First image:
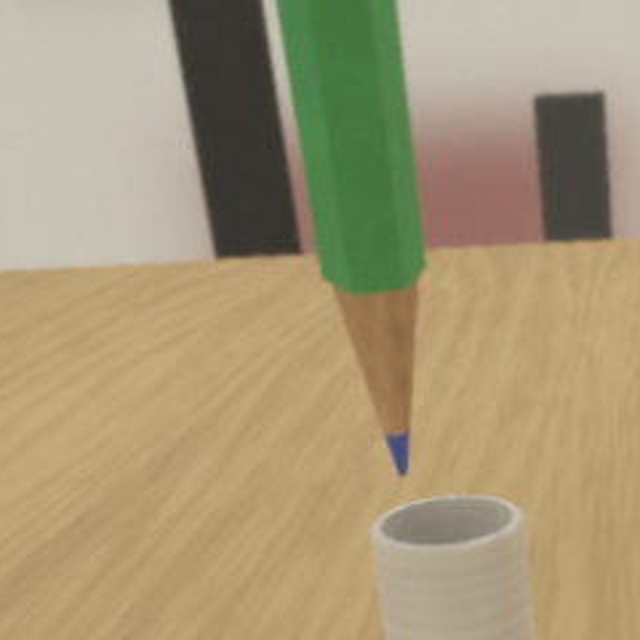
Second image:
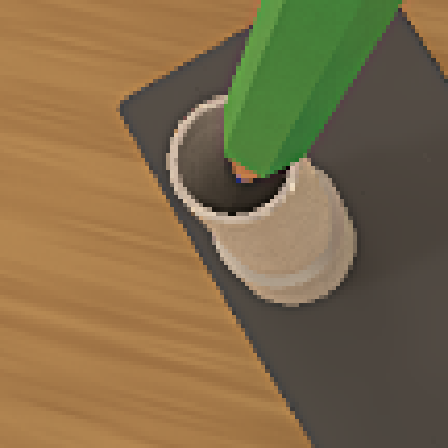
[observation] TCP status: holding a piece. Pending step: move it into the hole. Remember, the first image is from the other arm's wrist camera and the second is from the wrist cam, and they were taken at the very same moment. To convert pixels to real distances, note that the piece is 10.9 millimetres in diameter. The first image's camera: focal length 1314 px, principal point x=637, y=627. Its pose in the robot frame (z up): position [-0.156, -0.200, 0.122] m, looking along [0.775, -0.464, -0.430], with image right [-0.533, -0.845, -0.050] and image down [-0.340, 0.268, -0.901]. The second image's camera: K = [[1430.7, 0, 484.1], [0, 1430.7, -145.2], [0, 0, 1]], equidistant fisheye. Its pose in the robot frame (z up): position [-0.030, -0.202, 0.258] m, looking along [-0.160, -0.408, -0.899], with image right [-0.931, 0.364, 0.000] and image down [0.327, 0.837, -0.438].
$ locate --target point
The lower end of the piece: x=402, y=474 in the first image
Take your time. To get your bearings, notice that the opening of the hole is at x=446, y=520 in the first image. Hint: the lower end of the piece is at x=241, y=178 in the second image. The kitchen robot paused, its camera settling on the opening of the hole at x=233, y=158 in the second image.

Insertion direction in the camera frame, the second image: [0.00, 0.44, 0.90]
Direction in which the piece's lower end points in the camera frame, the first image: [0.00, 0.76, 0.65]
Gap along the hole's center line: 7.3 mm
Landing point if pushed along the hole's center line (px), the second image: x=250, y=190
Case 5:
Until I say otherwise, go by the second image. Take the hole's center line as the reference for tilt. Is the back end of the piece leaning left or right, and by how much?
Right, 15°
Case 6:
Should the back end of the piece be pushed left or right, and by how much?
Left, 15°
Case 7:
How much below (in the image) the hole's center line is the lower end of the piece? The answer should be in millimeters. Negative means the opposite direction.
4.5
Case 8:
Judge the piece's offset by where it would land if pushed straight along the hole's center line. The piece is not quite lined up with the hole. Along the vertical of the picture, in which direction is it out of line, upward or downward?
Downward
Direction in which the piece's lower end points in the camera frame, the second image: [-0.26, 0.42, 0.87]
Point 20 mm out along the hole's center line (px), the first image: x=427, y=357
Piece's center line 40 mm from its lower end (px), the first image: x=354, y=129
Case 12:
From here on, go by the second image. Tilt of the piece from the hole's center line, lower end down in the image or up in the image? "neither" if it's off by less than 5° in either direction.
neither
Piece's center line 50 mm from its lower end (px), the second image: x=292, y=73
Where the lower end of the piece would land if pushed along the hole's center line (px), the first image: x=410, y=532
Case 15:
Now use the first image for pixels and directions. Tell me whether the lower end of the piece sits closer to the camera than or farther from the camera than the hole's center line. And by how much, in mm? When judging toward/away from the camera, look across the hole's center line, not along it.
Closer, 2.6 mm
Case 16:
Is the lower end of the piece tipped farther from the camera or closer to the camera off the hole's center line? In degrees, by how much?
Farther, 15°
